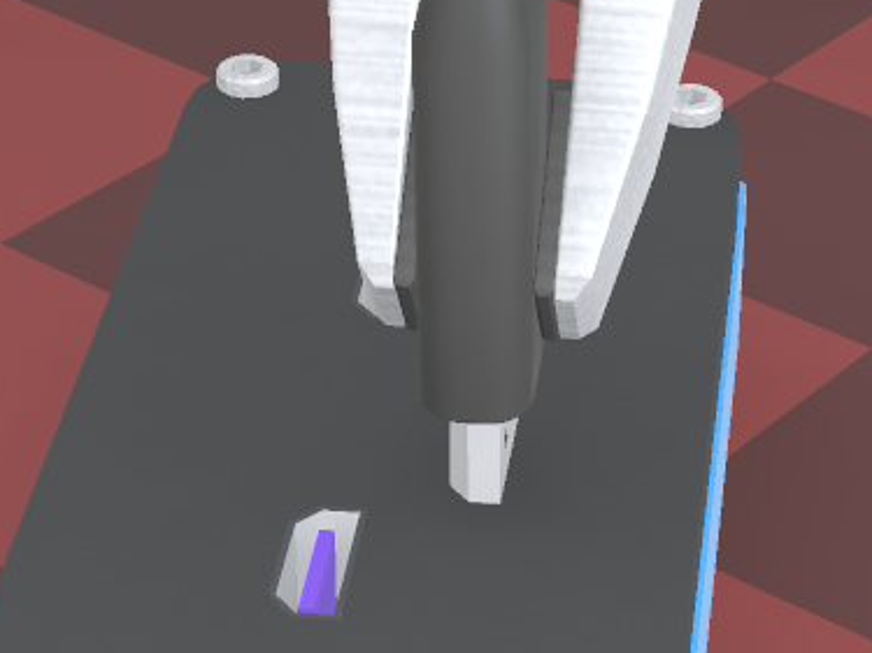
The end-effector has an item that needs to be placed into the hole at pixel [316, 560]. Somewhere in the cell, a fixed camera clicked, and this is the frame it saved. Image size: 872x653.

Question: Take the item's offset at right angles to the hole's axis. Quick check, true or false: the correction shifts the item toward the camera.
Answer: True

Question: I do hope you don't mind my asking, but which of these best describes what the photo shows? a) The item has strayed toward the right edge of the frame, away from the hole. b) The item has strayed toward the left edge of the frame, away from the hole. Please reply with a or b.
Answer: a
